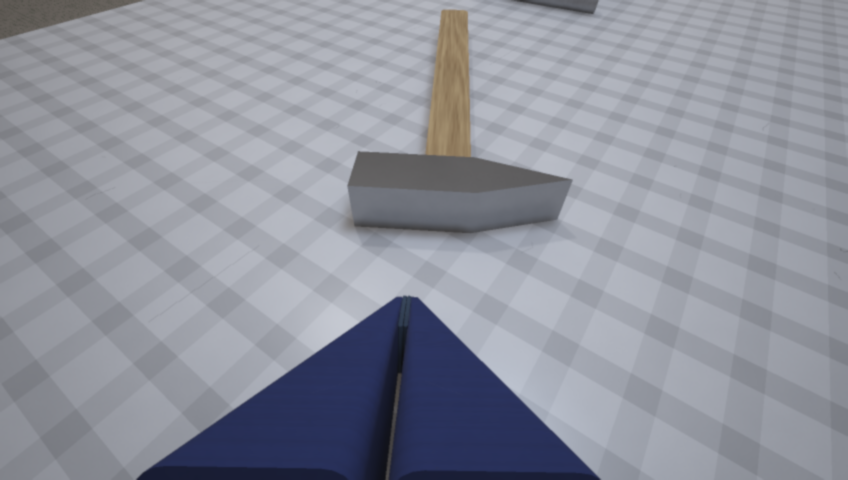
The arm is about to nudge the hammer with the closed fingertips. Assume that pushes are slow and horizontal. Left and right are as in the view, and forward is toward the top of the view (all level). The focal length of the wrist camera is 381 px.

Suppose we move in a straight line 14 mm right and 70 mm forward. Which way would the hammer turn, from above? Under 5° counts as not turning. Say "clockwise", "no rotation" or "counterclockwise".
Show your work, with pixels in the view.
The push goes from [406, 315] to [436, 202].
In the view, it goes mostly up.
The center of mass is at [441, 173]. Projected to the push's height, it's at [440, 182].
The push's line passes through the center of mass.
Pushing up, through the center of mass, slides it with almost no turn.
Answer: no rotation

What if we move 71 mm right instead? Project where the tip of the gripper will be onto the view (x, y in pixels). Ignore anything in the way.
[576, 316]
